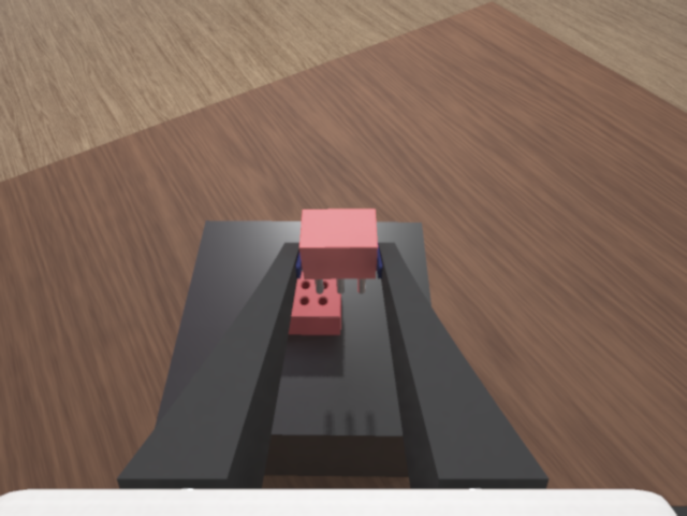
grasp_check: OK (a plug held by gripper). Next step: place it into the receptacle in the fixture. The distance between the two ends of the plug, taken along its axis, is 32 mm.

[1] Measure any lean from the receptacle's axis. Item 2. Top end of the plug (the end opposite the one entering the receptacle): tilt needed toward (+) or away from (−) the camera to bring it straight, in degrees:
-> 3°
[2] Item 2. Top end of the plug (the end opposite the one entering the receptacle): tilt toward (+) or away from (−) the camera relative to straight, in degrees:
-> -3°
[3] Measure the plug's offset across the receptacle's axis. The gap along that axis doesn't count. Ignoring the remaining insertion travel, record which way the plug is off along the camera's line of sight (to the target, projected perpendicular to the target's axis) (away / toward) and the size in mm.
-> Toward, 8.9 mm
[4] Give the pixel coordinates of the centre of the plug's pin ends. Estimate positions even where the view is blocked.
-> (340, 282)
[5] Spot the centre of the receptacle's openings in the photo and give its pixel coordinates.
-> (304, 292)
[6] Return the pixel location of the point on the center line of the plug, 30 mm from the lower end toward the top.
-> (338, 231)
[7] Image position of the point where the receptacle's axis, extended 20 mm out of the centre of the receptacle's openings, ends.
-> (301, 267)
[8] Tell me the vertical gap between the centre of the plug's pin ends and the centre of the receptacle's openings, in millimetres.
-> 21.3 mm
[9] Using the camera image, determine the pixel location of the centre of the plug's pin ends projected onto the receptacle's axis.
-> (301, 266)
